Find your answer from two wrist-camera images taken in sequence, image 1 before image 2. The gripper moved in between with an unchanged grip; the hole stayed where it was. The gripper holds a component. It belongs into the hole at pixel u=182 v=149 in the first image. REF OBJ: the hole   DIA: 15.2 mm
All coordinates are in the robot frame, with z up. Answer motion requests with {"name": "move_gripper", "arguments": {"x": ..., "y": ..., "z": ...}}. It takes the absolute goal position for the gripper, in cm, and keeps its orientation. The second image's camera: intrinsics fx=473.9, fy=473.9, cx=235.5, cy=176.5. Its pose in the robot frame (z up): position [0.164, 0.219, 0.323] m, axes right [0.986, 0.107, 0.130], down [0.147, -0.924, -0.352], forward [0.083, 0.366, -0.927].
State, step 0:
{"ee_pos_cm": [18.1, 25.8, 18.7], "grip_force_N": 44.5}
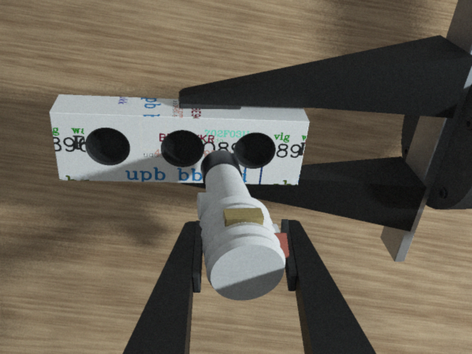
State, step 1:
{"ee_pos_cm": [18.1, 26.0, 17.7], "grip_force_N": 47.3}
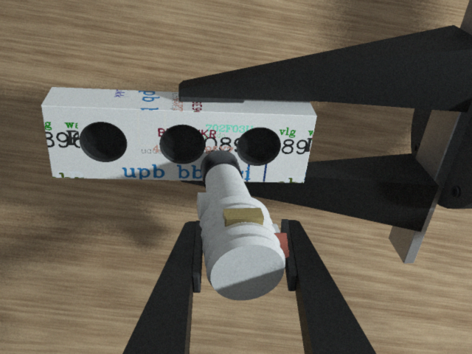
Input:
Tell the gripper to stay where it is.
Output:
{"name": "move_gripper", "arguments": {"x": 18.1, "y": 26.0, "z": 17.7}}

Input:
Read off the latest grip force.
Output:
47.3 N

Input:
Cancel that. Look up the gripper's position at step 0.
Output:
[18.1, 25.8, 18.7]
